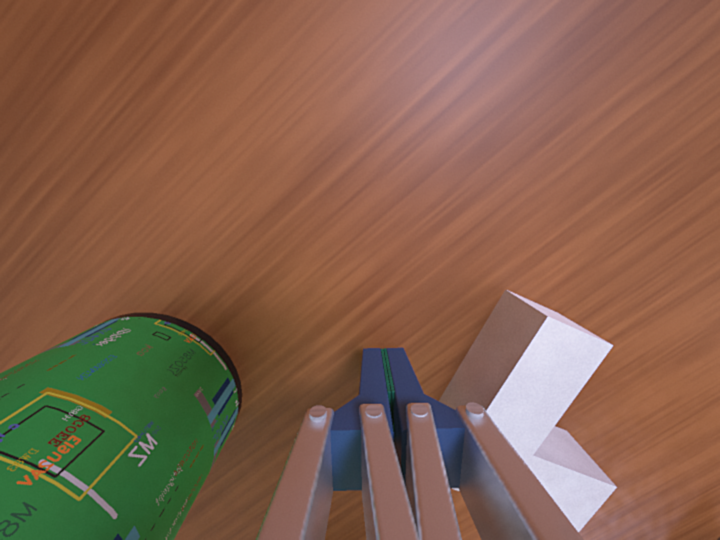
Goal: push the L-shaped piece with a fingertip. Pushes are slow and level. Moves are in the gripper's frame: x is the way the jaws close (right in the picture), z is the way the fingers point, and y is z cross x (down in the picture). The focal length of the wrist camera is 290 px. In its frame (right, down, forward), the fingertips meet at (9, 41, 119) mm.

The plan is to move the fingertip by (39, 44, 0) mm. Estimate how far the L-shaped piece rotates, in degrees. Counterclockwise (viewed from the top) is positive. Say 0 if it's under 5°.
34
